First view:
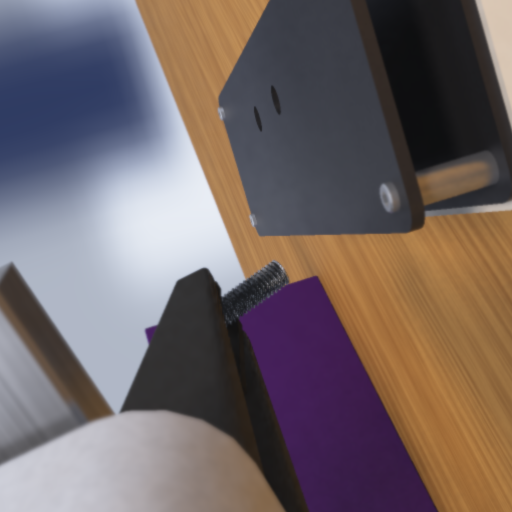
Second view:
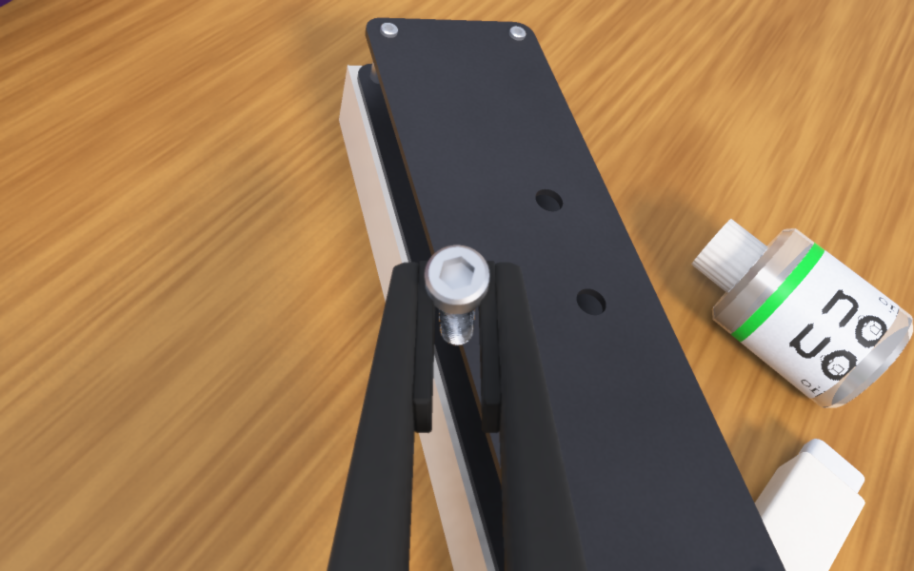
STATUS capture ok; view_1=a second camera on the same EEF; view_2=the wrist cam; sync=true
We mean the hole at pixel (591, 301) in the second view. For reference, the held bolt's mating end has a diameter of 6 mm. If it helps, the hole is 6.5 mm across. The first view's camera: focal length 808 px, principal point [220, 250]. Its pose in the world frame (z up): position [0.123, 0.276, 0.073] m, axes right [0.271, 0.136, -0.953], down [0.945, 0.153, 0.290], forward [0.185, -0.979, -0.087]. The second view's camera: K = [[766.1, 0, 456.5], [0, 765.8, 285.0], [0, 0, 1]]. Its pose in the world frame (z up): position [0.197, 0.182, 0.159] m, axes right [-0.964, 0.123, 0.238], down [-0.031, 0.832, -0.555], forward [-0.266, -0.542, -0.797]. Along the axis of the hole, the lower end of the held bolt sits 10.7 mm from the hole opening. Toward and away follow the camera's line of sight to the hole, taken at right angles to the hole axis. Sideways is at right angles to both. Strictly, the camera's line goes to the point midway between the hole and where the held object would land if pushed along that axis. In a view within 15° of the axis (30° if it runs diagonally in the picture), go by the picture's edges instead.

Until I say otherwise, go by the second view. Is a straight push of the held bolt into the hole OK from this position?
Not yet. Swing the held bolt's tail end 5° right and 18° farther from the camera, pivoting on its leading end. Move the held bolt 19 mm right and 30 mm farther from the camera. Then slide it straight in.
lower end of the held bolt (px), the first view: [281, 271]
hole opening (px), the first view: [275, 100]
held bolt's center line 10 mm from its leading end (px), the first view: [242, 298]
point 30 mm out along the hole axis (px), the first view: [141, 139]
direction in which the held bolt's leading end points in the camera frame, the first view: [0.80, -0.55, 0.23]
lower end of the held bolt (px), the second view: [457, 329]
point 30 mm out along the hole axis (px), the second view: [655, 210]
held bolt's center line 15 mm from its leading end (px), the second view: [457, 299]
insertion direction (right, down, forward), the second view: [-0.24, 0.55, 0.80]
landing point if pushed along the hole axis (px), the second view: [443, 358]
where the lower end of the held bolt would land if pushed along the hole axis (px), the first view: [330, 256]
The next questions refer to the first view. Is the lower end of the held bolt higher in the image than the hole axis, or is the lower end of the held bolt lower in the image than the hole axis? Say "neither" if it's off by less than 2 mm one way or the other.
lower
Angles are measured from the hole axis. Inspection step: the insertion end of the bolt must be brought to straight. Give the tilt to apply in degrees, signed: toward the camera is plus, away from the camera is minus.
10°
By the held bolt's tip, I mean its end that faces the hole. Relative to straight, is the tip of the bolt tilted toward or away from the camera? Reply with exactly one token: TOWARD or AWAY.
AWAY
